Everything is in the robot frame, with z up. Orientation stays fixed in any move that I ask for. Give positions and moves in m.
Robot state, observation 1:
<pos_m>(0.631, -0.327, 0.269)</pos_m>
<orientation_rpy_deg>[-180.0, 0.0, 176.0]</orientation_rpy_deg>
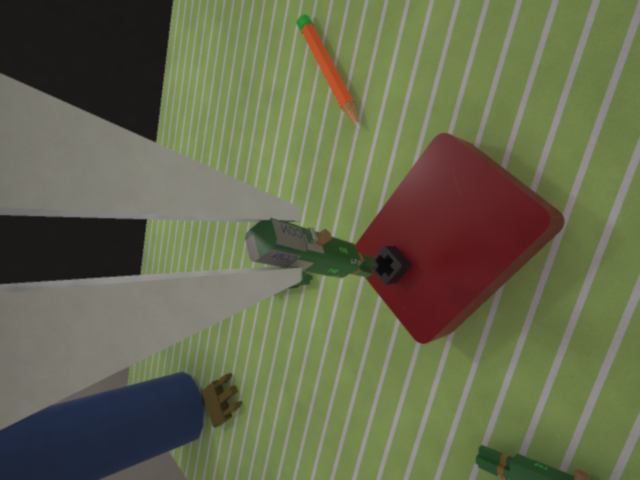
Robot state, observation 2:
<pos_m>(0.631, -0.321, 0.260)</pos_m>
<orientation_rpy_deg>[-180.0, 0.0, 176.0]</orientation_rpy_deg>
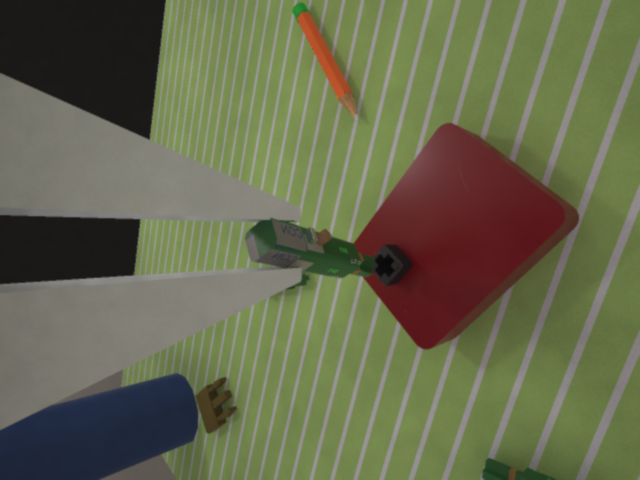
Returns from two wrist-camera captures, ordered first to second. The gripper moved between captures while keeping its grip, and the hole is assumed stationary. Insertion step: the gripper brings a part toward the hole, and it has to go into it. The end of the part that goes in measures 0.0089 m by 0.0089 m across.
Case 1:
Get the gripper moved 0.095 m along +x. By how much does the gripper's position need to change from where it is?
(0.095, 0.000, 0.000)
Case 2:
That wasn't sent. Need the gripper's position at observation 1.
(0.631, -0.327, 0.269)
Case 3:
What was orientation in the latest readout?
[-180.0, 0.0, 176.0]
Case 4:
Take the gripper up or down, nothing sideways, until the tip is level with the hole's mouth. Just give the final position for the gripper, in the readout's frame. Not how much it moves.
(0.631, -0.321, 0.248)
